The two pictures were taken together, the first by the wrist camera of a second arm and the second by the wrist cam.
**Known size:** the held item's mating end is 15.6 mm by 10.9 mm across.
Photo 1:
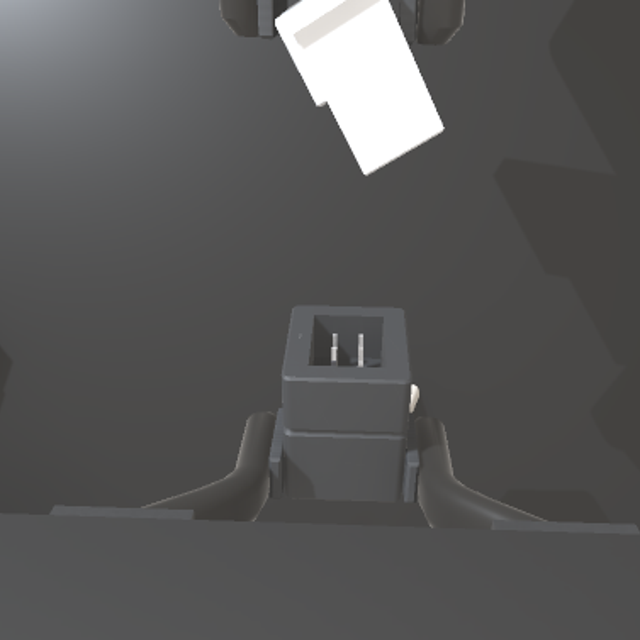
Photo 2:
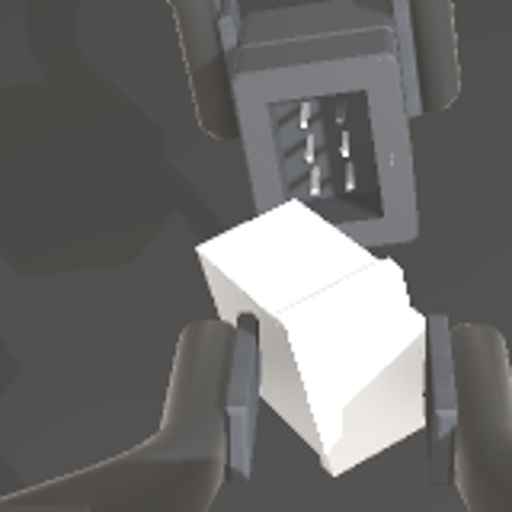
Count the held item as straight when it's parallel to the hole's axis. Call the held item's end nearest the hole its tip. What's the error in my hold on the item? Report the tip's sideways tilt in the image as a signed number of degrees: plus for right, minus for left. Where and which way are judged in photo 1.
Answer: 30°
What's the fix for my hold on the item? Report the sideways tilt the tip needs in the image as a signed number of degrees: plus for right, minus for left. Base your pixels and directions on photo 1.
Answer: -30°
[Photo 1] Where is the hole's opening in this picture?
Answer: [348, 339]
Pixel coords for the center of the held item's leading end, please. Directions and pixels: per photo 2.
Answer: [265, 288]
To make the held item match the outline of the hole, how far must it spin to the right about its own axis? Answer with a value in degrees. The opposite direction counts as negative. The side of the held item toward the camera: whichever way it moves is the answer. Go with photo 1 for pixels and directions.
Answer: -6
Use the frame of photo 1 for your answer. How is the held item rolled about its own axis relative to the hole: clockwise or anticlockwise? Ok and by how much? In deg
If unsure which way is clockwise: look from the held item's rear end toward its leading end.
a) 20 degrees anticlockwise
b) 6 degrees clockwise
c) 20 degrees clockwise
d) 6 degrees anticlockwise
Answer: d
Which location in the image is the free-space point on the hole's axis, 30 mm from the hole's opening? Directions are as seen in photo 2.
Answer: [321, 283]
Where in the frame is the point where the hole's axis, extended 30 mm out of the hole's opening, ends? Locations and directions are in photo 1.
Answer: [354, 138]
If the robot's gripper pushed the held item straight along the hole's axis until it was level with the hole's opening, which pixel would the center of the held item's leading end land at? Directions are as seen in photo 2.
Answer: [279, 168]
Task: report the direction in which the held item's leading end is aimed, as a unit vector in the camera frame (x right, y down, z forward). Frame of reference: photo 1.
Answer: [0.48, 0.73, 0.48]
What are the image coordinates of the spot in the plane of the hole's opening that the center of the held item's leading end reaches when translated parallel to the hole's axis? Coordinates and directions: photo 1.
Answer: [383, 340]
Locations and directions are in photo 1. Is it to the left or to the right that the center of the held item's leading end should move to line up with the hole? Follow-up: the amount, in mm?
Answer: 5.6 mm left
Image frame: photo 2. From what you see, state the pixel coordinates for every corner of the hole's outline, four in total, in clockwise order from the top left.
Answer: [266, 103], [366, 89], [384, 217], [289, 230]
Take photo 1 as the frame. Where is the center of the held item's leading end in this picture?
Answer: [396, 142]
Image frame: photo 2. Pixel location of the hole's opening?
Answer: [326, 161]
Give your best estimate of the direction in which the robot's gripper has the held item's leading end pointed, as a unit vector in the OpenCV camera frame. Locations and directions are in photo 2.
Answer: [-0.47, -0.43, 0.77]
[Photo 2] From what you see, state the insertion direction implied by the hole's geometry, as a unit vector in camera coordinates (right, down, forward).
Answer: [0.03, -0.52, 0.85]
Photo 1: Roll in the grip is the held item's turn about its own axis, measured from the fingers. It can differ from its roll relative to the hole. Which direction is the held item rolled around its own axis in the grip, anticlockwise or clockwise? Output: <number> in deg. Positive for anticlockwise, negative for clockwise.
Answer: 16
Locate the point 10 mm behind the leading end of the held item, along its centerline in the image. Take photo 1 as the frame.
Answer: [361, 68]
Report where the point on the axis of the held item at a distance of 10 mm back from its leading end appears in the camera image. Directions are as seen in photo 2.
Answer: [313, 329]
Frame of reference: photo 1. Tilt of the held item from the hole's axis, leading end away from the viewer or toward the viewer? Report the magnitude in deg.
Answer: 2 degrees toward
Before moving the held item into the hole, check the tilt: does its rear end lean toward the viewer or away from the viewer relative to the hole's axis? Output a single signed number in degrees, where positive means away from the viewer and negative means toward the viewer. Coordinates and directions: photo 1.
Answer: 2
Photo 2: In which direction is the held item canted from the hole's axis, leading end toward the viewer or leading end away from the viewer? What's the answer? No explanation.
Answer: away
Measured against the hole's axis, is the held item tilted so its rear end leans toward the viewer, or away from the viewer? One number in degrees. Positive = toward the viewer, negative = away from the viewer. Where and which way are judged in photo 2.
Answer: 5
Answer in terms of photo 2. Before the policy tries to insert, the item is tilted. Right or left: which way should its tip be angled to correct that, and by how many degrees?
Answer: Right, 29 degrees
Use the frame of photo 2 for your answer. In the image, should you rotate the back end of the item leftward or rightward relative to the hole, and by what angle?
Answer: Leftward, 29°
